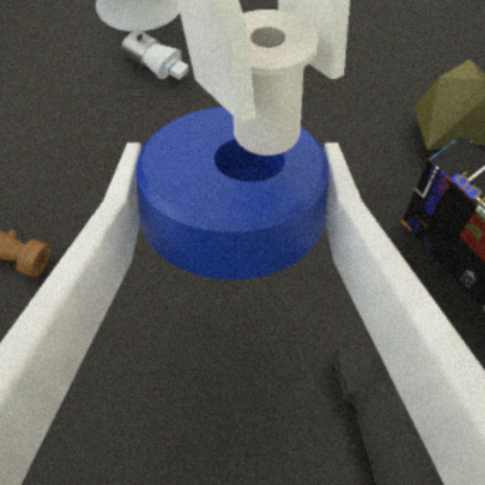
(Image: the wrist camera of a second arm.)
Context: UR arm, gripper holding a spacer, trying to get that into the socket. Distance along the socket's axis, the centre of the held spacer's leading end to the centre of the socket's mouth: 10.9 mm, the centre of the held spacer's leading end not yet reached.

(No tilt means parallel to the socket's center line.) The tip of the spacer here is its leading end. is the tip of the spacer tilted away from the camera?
yes

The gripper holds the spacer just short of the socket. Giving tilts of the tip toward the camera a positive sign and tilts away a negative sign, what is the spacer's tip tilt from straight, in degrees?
-11°

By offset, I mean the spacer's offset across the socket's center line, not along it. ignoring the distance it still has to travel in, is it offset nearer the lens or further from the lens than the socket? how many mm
nearer the lens, 1.8 mm

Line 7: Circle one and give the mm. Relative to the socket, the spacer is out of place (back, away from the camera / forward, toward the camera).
Forward, toward the camera, 1.8 mm

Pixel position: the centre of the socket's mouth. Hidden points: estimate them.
[249, 158]

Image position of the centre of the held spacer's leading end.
[266, 129]

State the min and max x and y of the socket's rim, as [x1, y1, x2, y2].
[214, 137, 285, 181]

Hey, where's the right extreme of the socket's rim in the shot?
[285, 159]

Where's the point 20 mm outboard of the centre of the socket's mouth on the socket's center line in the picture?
[250, 96]

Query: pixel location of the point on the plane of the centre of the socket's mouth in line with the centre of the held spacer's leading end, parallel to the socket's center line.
[265, 162]
